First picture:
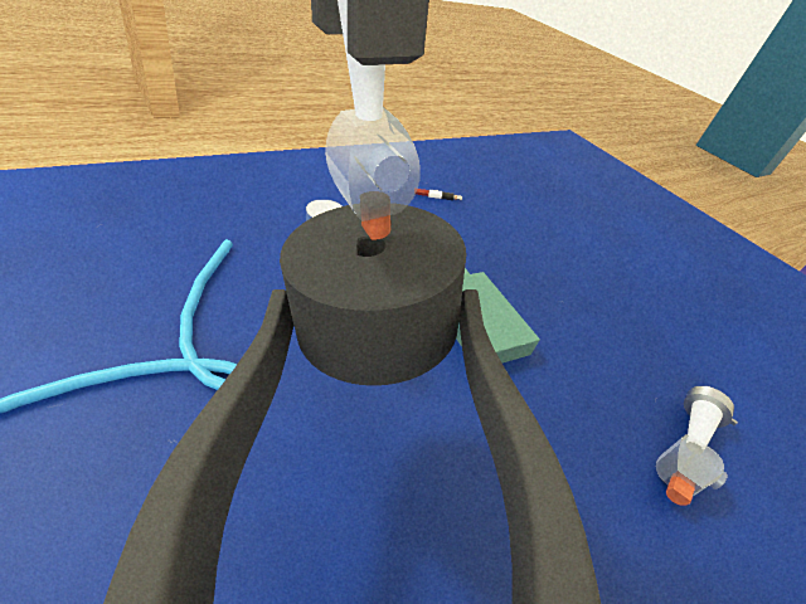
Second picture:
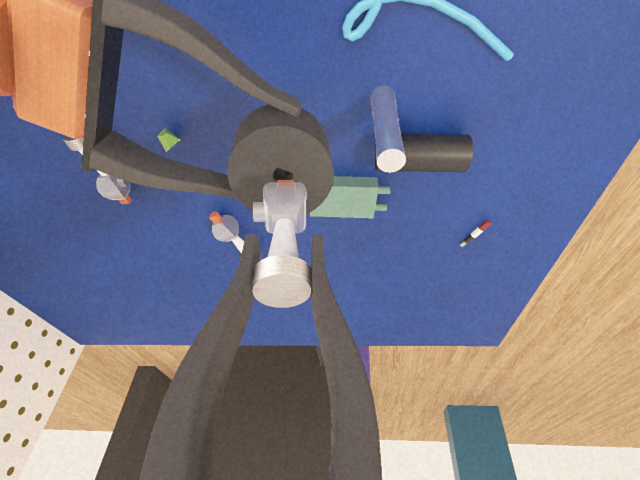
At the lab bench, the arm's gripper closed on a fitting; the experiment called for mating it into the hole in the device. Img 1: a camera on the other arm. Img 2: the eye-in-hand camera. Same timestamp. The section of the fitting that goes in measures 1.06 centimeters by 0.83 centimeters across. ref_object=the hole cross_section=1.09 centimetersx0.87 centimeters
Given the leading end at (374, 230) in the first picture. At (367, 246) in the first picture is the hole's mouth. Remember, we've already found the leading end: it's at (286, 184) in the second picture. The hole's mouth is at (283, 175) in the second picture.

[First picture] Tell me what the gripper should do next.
Turn the fitting 24° clockwise, as seen from its tail end. Shift the fitting 2.6 mm left and 2.7 mm to the near side. Then slide it straight in.
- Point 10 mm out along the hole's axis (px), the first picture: (366, 219)
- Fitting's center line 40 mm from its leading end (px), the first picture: (368, 105)
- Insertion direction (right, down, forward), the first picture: [0.00, 0.75, 0.66]
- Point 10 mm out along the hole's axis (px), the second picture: (282, 184)
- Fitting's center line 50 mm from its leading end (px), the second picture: (284, 240)
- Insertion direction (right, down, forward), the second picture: [-0.07, -0.65, 0.76]
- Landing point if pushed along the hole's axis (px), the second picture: (286, 180)
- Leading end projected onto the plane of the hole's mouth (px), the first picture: (375, 241)
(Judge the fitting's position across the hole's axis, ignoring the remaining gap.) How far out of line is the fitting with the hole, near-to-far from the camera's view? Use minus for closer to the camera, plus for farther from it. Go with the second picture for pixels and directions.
+3.3 mm
